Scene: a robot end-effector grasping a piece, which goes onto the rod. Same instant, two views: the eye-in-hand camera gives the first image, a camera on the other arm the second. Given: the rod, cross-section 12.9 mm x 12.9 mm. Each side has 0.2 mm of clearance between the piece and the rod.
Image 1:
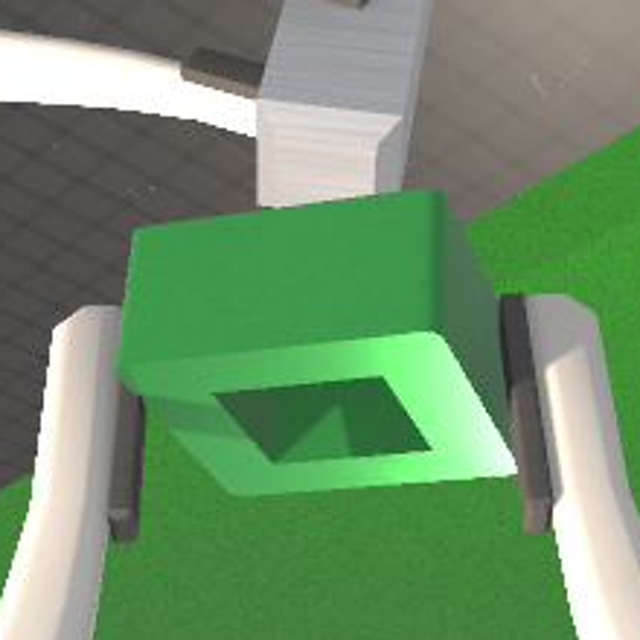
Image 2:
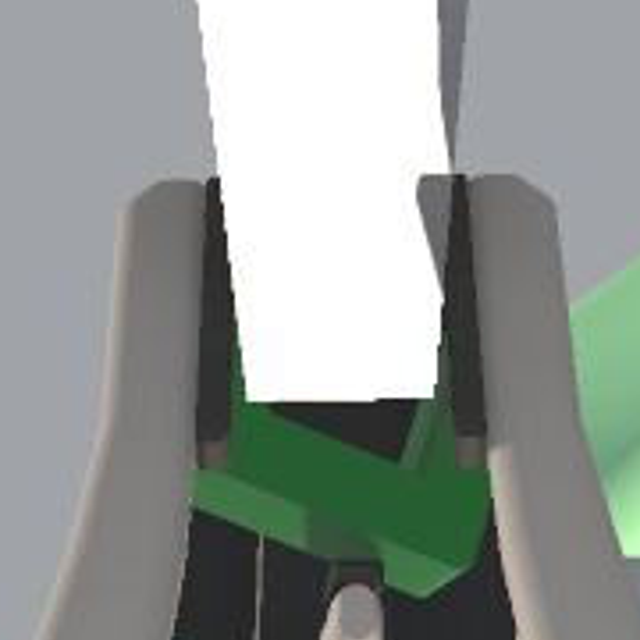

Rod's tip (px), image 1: [324, 177]
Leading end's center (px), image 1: [332, 285]
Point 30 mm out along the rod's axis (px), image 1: [263, 447]
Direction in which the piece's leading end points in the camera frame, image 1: [0.06, -0.82, 0.58]
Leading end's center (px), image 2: [371, 365]
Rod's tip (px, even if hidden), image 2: [339, 324]
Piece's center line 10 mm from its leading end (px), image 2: [341, 398]
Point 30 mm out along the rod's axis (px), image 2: [341, 465]
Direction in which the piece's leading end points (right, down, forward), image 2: [0.23, -0.46, -0.85]
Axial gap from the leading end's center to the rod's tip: 15.2 mm
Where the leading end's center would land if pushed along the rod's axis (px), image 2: [373, 286]
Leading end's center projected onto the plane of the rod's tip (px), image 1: [357, 159]

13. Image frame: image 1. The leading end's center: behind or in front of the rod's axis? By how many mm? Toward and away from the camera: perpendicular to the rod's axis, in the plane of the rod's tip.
2.9 mm in front

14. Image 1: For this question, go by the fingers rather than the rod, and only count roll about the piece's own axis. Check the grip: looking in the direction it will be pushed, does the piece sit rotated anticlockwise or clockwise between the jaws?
It sits rotated anticlockwise between the jaws.

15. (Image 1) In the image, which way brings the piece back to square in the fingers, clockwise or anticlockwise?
clockwise

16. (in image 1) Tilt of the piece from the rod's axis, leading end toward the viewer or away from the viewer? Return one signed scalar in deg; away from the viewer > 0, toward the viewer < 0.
-13

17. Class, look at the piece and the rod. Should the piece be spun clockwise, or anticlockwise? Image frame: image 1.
clockwise

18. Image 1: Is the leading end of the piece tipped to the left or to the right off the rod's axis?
Left

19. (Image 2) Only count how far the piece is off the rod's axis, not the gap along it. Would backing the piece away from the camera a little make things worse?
Yes

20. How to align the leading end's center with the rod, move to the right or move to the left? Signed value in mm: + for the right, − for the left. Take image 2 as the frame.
-2.5

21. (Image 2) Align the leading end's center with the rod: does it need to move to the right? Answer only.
No
